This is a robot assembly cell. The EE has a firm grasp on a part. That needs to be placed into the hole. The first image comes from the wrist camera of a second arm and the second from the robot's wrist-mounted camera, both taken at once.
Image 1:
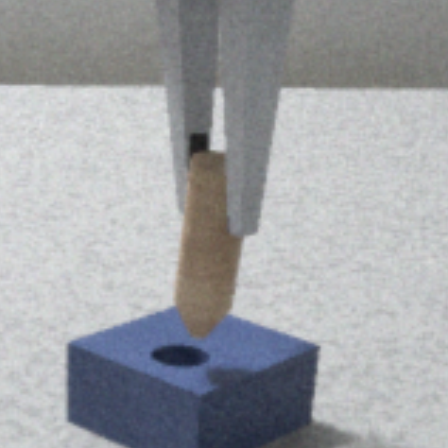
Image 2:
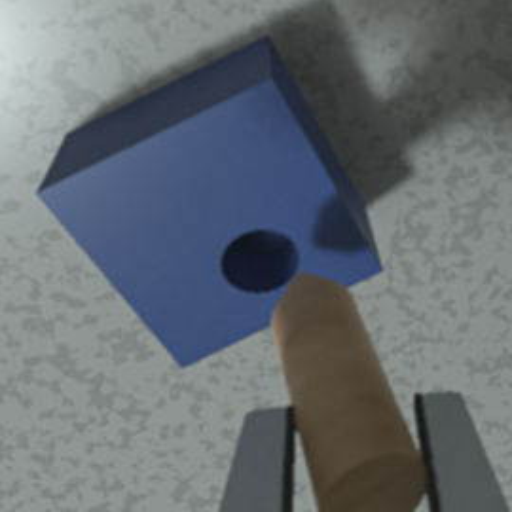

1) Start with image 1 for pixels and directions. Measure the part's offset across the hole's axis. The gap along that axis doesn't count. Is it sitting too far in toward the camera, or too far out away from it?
Too far in toward the camera

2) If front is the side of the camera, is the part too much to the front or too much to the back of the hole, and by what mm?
Too much to the front, 6 mm.

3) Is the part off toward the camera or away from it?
toward

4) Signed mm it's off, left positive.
-4 mm

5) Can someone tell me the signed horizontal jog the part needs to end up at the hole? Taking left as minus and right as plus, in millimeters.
-4 mm

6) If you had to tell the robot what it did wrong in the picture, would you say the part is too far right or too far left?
I'd say it's too far right.

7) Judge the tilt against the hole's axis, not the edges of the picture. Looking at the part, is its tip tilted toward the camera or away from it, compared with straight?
away

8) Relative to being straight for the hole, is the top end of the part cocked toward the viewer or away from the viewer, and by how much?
Toward the viewer, 6.7°

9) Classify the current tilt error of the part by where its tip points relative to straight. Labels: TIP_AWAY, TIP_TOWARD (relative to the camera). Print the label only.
TIP_AWAY

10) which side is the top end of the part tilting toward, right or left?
right

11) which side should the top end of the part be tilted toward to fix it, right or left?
left

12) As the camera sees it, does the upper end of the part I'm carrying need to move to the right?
No
